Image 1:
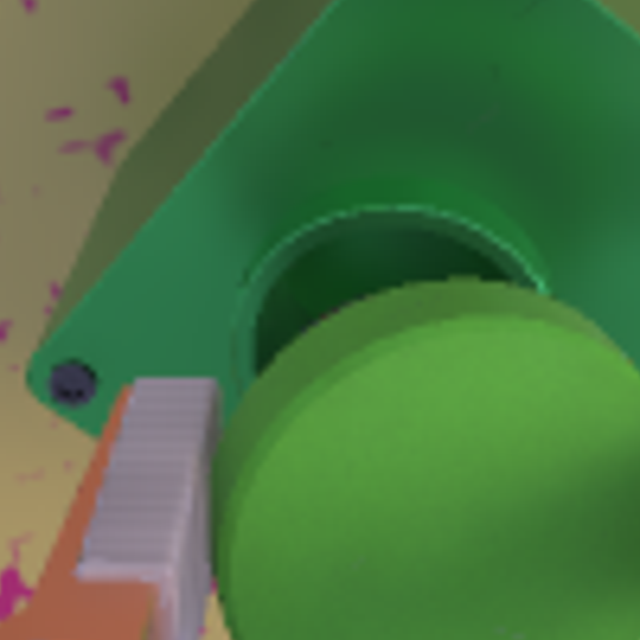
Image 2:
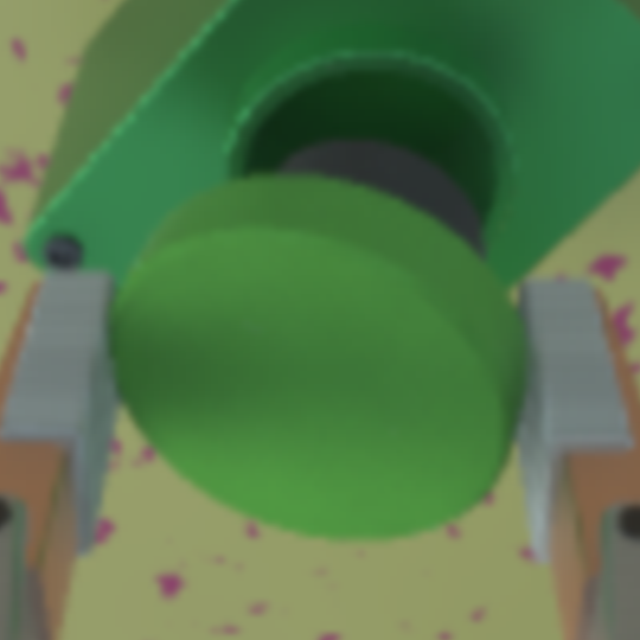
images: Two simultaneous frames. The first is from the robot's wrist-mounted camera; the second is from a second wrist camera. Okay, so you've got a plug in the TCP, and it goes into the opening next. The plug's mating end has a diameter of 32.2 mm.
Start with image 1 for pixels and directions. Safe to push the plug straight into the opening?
Not yet. Swing the plug's tail end 15 degrees left and 7 degrees farther from the camera, pivoting on its leading end. Then push it straight in.
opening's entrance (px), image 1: (395, 355)
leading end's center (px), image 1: (391, 410)
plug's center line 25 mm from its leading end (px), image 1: (453, 526)
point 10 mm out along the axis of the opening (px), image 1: (391, 402)
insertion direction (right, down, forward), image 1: [0.01, -0.41, 0.91]
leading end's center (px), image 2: (372, 235)
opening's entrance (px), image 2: (370, 183)
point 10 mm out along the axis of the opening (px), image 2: (371, 227)
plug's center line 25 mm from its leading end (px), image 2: (313, 376)
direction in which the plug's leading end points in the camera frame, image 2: [0.28, -0.54, 0.79]
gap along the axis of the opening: 12 mm
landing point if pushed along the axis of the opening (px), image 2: (369, 184)
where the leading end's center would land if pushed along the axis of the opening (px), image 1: (395, 355)
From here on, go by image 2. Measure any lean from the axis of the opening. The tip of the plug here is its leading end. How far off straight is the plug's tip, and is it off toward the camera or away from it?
5°, toward the camera
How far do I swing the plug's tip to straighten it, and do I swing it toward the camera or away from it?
5°, away from the camera
